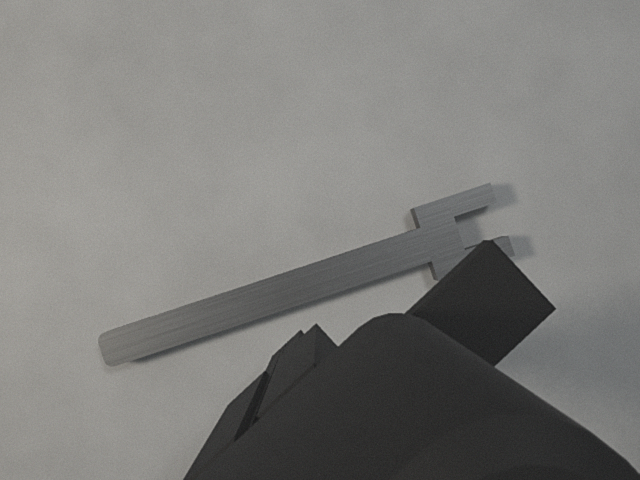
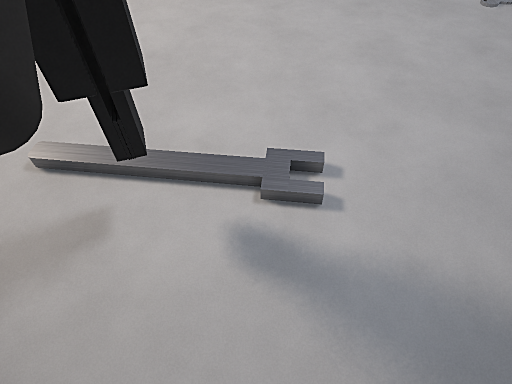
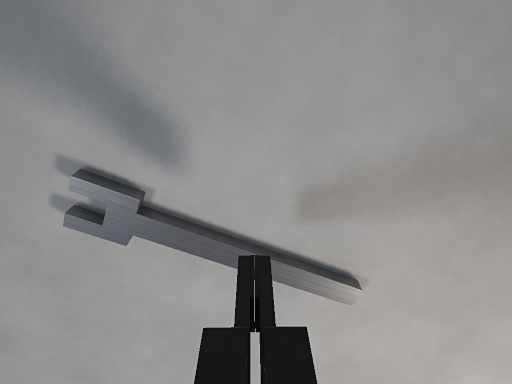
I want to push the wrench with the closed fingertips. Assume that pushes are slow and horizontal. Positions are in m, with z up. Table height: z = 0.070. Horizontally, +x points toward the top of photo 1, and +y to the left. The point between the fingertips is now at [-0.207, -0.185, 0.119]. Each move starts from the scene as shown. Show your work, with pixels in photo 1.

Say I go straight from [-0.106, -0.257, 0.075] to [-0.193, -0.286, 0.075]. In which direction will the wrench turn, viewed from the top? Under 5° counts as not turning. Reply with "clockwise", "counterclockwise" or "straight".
Center of mass: [321, 278]
Path: [452, 139] to [511, 313]
Looking along the push, its line passes 0.085 m left of the center of mass.
Pushing on the left turns it clockwise.
Answer: clockwise

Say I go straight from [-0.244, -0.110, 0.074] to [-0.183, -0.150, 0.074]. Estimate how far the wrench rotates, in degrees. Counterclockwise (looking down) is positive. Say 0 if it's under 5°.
Center of mass: [321, 278]
Path: [157, 416] to [239, 293]
Looking along the push, its line passes 0.030 m left of the center of mass.
Pushing on the left turns it clockwise.
Answer: -16

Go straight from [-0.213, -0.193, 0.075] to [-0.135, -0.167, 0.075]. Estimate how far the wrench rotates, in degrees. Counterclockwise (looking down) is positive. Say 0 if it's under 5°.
Center of mass: [321, 278]
Path: [325, 354] to [273, 196]
Looking along the push, its line passes 0.010 m left of the center of mass.
Pushing on the left turns it clockwise.
Answer: -36
